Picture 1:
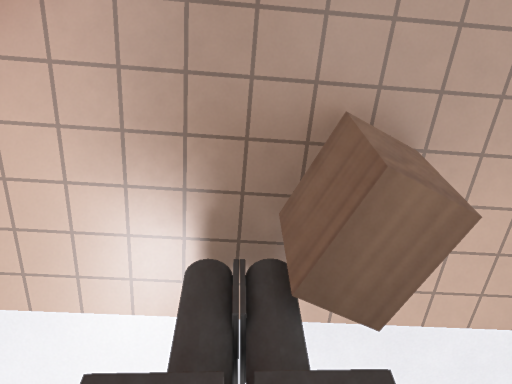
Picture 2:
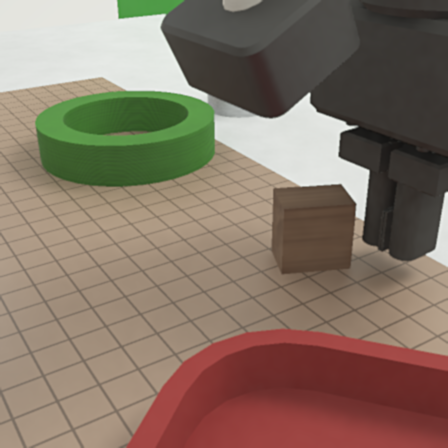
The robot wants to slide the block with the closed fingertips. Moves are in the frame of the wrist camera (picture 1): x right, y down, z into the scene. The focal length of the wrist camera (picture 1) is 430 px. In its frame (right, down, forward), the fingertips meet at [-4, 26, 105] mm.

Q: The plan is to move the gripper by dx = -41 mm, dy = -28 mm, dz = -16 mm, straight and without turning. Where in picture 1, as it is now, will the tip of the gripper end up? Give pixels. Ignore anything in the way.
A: [37, 180]

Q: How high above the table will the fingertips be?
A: 11 mm

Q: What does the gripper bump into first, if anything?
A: Nothing

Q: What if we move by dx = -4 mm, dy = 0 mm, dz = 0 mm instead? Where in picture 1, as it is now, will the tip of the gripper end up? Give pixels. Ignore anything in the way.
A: [222, 296]
